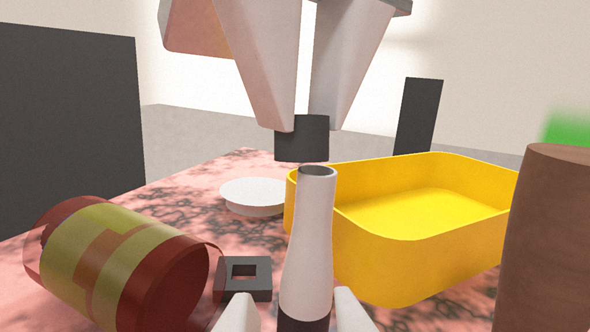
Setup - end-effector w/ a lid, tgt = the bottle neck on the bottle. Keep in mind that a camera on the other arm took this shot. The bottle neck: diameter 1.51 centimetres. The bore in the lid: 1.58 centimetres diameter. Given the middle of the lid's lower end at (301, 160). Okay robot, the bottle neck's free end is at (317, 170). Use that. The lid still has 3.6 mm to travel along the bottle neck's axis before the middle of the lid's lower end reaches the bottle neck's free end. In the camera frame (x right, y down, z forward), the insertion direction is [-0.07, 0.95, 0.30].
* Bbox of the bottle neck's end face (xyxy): [297, 164, 337, 177]
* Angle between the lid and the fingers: 9 degrees
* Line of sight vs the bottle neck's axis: 72 degrees
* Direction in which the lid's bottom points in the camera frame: [-0.01, 1.00, 0.08]
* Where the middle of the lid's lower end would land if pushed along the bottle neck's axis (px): (300, 170)
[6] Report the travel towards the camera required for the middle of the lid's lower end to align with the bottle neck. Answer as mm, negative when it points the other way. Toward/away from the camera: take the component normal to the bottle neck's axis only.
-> -1.6
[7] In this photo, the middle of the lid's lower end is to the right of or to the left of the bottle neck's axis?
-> Left
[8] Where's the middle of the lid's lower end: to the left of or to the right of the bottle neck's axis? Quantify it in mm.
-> Left, 6.2 mm
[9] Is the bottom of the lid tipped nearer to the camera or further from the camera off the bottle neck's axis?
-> Nearer
